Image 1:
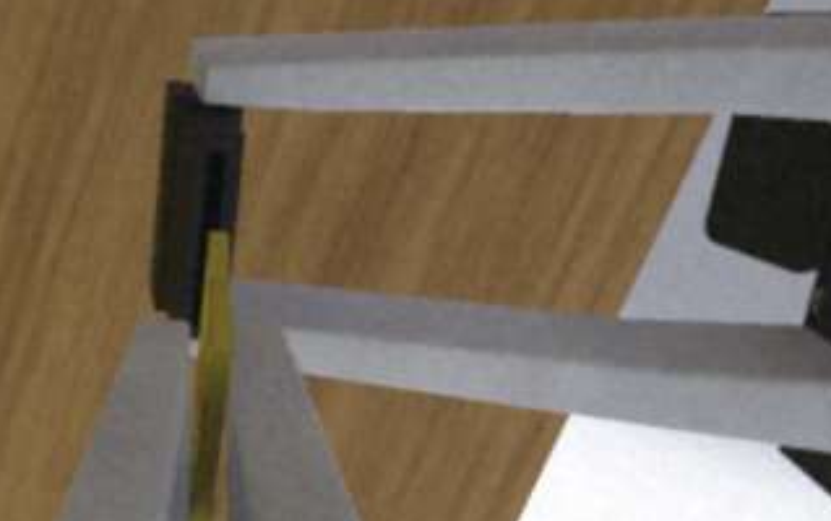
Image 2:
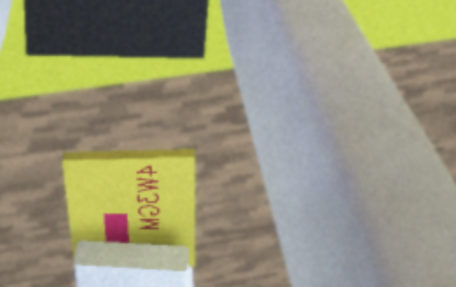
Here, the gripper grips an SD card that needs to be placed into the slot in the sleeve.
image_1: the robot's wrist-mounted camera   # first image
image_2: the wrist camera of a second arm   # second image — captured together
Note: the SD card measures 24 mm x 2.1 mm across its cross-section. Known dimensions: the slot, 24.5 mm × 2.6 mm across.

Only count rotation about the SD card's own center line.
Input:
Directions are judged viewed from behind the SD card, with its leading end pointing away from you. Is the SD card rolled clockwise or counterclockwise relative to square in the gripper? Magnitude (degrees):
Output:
5° clockwise
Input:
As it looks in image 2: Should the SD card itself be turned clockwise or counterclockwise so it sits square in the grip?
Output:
Clockwise
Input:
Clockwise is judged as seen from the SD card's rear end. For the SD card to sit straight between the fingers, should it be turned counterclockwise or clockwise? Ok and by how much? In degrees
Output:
5° counterclockwise
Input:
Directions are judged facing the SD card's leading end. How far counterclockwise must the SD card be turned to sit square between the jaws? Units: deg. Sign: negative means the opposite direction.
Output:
-5
